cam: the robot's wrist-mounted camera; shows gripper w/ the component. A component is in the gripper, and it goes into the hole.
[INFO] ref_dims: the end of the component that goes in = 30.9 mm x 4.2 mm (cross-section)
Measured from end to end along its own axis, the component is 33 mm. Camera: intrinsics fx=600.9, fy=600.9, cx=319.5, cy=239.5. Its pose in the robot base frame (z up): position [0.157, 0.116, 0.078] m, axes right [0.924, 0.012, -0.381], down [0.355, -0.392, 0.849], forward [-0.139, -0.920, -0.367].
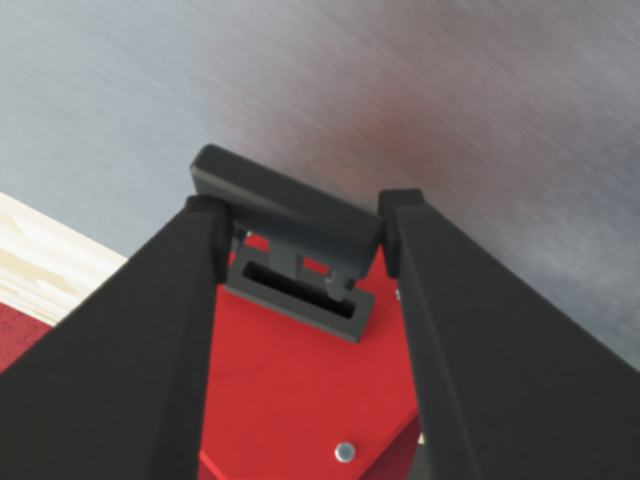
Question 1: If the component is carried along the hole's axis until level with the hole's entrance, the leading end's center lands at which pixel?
[291, 308]
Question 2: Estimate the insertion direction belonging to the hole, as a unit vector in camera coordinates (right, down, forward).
[-0.01, 0.39, 0.92]
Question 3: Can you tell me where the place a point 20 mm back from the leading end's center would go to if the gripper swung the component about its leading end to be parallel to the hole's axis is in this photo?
[282, 229]
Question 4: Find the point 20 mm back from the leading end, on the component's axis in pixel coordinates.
[286, 226]
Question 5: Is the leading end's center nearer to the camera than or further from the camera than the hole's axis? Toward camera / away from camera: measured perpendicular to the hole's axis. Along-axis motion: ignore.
nearer
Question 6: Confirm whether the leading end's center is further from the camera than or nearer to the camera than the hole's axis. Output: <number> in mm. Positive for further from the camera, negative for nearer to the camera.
-5
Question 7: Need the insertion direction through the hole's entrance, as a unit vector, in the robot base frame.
[0.00, -1.00, 0.00]
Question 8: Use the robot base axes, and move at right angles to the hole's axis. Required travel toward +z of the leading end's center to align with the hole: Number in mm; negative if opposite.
-6
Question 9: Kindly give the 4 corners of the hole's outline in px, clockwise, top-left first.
[248, 259], [358, 302], [350, 320], [240, 276]
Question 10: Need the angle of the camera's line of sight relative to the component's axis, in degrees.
22°
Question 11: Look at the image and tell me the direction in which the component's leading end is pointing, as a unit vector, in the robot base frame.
[-0.02, -1.00, 0.05]
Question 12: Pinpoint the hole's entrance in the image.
[298, 289]
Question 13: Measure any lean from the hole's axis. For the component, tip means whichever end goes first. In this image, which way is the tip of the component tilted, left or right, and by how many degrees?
Left, 2 degrees
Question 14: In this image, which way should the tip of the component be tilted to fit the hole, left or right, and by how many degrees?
Right, 2 degrees
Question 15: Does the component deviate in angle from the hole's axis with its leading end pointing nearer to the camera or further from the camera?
nearer
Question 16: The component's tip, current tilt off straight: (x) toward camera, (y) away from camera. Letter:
x
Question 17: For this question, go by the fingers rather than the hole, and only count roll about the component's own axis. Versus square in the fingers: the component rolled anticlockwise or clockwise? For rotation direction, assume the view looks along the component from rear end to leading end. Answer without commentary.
clockwise
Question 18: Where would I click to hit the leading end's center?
[286, 267]
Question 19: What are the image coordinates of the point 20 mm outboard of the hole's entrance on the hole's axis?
[297, 262]
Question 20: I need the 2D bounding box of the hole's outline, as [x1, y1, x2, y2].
[240, 259, 358, 320]
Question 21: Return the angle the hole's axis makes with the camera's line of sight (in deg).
18°
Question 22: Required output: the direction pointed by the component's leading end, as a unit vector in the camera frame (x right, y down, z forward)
[-0.05, 0.42, 0.90]
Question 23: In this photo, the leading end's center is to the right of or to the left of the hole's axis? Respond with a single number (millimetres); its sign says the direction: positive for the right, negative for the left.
-2
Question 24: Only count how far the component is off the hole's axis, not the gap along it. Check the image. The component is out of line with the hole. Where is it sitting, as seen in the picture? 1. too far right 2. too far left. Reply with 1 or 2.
2
